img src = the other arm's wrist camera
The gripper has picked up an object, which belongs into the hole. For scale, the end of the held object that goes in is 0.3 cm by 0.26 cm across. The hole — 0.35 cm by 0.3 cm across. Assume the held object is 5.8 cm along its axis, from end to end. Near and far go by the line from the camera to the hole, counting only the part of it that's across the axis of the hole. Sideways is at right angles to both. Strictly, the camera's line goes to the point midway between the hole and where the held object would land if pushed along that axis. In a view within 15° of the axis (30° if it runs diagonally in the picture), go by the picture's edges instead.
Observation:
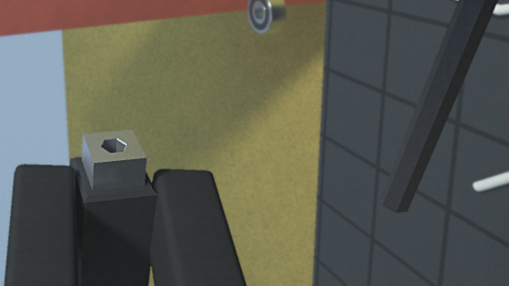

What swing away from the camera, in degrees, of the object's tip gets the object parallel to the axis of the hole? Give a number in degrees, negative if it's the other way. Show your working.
If it were straight, the object would be seen about 56° from end-on
It's seen about 53° from end-on
Its back end leans 56 - 53 = 3° toward the camera, so its tip points away from the camera
Answer: -3
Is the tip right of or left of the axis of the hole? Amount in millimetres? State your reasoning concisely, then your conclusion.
Tip at (393, 205), hole at (113, 145)
Gap along the axis ≈ 0.2 mm
Pushed straight in, it lands at (393, 206)
Its miss has a component of 284.6 px right
Scale that way ≈ 8.28 px/mm
Offset = 284.6 / 8.28 = 34.4 mm
Answer: right, 34.4 mm
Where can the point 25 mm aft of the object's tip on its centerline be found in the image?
(470, 18)
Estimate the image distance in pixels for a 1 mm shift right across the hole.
7.1
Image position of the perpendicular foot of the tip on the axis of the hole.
(113, 144)
